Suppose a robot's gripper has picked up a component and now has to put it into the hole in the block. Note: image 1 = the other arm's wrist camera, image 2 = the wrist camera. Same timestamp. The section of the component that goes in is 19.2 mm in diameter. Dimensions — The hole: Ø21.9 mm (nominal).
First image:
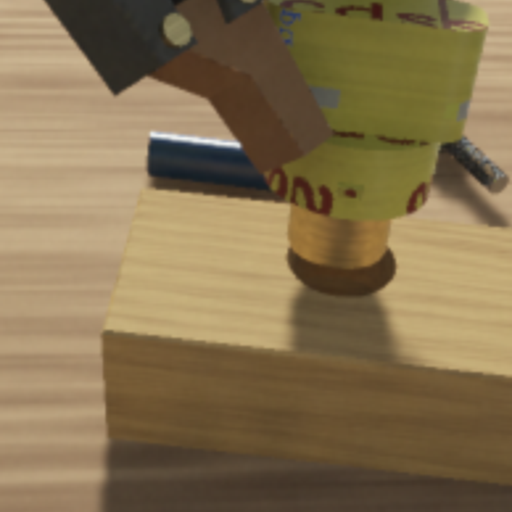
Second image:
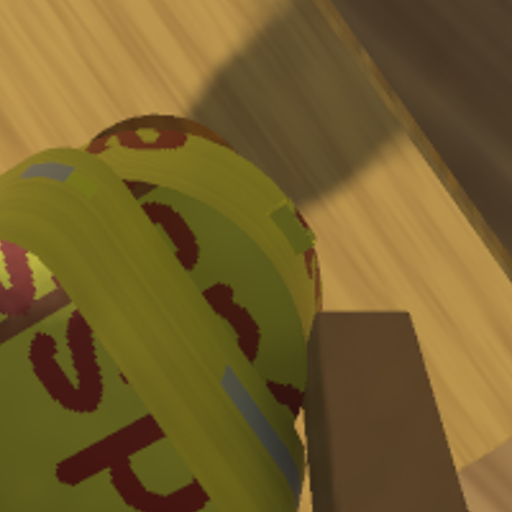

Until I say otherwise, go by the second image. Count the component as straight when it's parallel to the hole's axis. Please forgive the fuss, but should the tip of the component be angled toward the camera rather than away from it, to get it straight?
No

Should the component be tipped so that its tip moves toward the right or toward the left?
Its tip should move toward the left.

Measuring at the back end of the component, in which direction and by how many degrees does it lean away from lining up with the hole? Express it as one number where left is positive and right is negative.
+8°

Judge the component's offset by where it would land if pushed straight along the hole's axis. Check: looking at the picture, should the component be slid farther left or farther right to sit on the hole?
Farther left

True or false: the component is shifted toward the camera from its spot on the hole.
True

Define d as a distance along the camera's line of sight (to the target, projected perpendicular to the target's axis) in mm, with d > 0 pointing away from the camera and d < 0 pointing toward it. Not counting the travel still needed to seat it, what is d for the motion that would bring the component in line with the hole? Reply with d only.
0.9

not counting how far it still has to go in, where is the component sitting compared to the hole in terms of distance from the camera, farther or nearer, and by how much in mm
nearer, 0.9 mm
